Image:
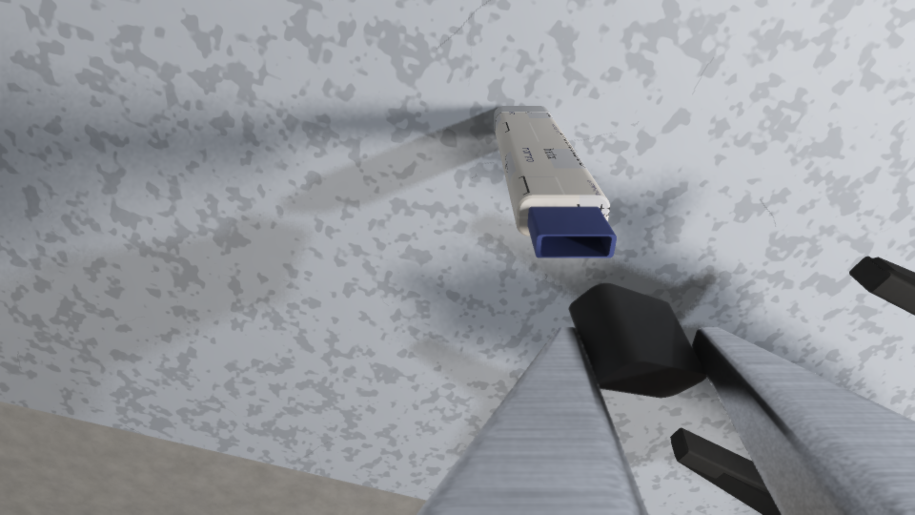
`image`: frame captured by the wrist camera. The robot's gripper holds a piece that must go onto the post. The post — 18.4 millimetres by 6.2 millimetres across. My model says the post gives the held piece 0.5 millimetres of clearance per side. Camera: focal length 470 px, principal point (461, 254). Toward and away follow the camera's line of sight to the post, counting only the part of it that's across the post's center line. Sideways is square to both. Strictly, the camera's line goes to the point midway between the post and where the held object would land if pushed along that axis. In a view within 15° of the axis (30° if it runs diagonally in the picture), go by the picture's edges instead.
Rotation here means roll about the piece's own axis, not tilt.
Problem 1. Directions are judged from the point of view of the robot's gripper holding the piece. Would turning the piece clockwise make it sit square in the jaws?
no
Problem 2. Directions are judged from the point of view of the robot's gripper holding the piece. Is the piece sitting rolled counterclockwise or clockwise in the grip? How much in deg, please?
clockwise, 34 degrees
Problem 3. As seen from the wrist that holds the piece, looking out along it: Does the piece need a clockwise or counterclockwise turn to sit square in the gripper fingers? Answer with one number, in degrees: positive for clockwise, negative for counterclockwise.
-34
